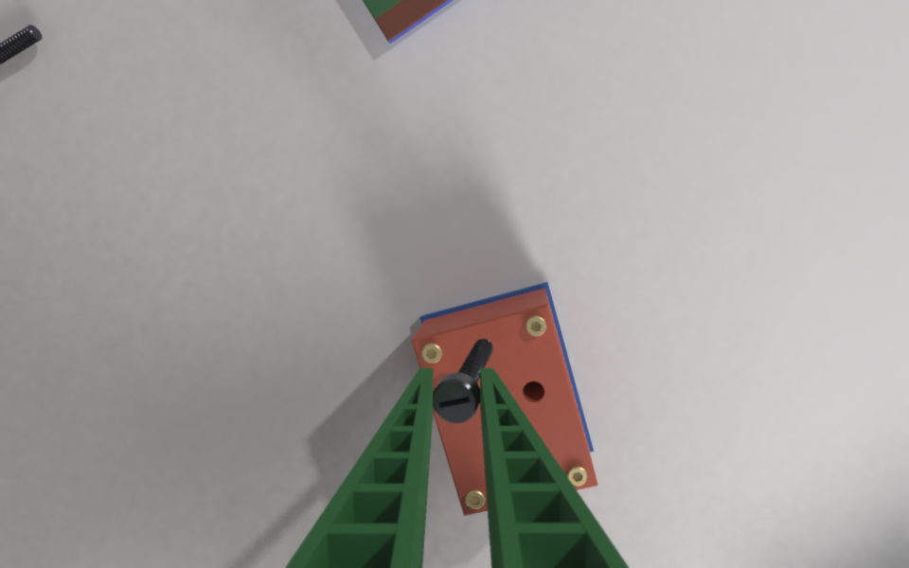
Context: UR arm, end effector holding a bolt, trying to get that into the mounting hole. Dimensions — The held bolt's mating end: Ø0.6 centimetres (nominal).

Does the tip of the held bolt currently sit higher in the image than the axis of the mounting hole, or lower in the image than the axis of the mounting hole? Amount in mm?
higher, 16 mm
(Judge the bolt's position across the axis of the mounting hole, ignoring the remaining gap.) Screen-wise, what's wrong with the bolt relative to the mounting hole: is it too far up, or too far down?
It's too far up on the screen.
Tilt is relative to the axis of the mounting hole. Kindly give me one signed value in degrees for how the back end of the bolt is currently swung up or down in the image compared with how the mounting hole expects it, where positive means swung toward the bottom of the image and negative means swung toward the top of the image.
+4.5°
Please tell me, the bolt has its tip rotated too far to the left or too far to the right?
Too far to the right.
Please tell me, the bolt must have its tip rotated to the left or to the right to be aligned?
To the left.
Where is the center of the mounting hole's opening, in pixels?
[533, 391]
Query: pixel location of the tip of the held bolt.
[483, 347]
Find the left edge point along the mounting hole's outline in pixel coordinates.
[522, 391]
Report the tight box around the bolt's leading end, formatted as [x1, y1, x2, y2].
[474, 338, 493, 356]
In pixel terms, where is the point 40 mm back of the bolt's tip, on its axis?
[457, 397]
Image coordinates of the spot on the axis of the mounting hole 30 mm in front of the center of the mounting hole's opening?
[535, 424]
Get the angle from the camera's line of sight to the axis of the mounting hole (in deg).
16.9°
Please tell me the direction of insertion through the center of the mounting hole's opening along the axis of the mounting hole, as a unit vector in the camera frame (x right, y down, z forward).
[0.09, -0.15, 0.99]
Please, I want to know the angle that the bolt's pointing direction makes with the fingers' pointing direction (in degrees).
11.6°
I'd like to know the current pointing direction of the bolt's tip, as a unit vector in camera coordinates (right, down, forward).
[0.20, -0.22, 0.95]
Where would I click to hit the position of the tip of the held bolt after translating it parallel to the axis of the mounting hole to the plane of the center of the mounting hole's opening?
[485, 340]
